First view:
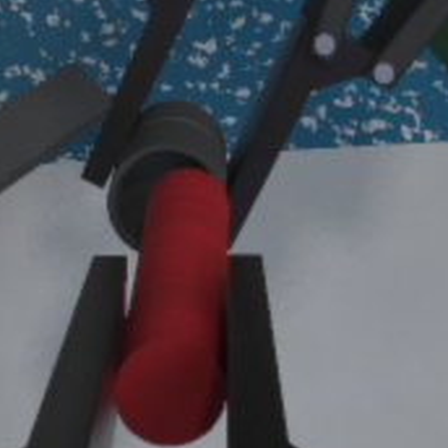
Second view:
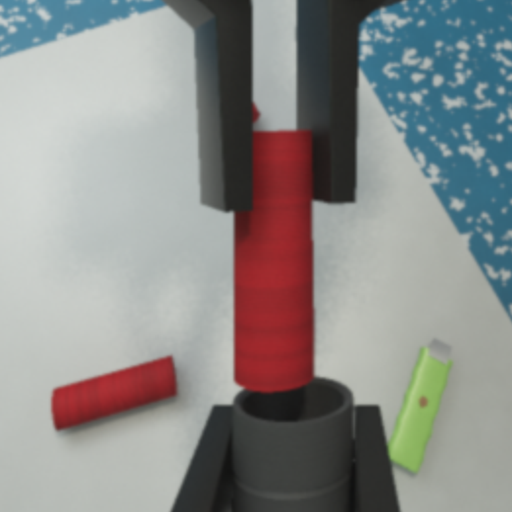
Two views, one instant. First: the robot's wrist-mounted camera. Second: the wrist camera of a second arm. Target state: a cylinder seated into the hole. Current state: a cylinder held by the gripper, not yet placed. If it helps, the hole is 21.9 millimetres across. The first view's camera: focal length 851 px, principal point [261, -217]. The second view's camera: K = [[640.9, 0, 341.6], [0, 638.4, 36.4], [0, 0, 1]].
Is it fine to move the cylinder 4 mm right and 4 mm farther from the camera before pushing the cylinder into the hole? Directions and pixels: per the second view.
Yes. It's already straight, so go ahead.
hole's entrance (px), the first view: [166, 202]
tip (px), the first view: [188, 208]
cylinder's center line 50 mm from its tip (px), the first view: [171, 389]
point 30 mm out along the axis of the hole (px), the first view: [153, 291]
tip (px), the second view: [274, 375]
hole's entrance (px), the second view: [293, 397]
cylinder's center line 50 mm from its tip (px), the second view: [273, 133]
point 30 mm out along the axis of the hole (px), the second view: [291, 252]
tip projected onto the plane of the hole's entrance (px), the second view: [274, 406]
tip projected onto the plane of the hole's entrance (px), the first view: [189, 192]
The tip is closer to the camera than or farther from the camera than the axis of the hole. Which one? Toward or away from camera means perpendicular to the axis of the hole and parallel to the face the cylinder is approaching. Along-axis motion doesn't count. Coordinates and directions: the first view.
closer
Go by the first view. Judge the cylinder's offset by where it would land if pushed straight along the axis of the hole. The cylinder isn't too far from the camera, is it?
No, it isn't.
